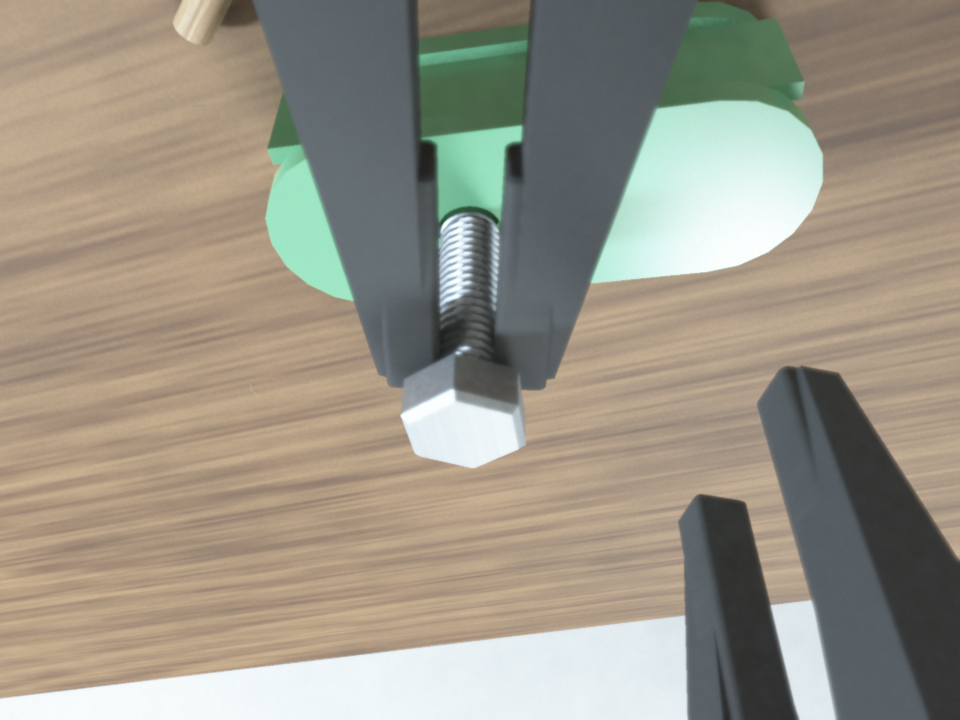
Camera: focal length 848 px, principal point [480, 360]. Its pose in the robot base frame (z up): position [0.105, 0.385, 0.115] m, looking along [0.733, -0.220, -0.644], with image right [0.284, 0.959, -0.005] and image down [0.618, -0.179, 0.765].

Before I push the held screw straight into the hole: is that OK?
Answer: Yes. It's lined up and straight, so push it straight in.

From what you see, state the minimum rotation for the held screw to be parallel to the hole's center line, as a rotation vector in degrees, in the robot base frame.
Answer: [0, 0, 0]

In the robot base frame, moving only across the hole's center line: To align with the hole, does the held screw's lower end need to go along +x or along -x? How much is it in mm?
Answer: 0 mm

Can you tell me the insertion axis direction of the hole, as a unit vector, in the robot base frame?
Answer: [0.00, 0.00, -1.00]

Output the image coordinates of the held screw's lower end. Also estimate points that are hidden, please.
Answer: [470, 233]

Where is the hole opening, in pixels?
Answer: [470, 231]

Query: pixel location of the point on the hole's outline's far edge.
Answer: [469, 255]

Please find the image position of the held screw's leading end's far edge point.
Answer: [469, 254]

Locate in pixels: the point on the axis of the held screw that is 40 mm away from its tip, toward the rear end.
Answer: [464, 433]

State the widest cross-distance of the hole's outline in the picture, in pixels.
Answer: 65 px

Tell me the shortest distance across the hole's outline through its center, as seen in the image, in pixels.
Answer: 49 px

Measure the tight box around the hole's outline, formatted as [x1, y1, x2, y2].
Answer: [437, 206, 502, 255]

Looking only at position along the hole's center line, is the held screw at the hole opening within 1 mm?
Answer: Yes

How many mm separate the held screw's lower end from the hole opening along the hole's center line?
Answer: 0 mm

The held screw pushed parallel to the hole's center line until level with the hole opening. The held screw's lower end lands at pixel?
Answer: [470, 232]

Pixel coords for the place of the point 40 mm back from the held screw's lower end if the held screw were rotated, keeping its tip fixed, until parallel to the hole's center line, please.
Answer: [466, 433]
